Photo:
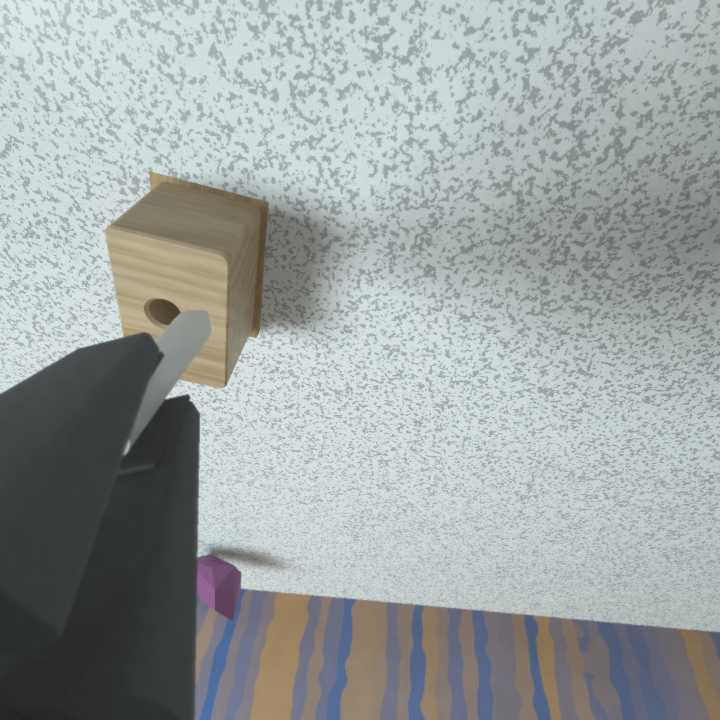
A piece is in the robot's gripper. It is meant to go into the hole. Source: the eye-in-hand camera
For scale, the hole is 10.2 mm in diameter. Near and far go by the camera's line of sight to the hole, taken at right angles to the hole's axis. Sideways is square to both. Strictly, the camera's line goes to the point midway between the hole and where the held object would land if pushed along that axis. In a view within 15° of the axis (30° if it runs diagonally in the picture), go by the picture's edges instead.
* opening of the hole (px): (163, 314)
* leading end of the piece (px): (204, 313)
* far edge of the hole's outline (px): (157, 324)
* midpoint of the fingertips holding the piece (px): (143, 382)
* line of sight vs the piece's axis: 32°
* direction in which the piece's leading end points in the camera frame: [0.03, -0.51, 0.86]
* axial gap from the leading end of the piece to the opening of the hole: 6.6 mm
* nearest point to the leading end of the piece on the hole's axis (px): (154, 327)
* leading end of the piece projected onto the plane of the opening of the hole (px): (212, 301)
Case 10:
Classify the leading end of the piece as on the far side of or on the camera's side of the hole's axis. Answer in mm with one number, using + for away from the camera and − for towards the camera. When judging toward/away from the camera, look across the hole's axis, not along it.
-15.1
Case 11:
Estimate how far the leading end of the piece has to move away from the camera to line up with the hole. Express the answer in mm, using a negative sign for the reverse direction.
15.1
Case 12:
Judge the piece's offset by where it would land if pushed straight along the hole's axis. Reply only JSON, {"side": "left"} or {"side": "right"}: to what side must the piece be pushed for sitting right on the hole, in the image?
{"side": "left"}
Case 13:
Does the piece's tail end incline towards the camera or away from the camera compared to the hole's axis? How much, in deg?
11° towards
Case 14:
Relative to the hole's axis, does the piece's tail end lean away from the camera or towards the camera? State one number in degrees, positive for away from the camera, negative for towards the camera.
-11
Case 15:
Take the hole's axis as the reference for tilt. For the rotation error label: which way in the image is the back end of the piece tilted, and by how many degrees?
Left, 5°
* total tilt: 12°
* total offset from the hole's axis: 17.7 mm
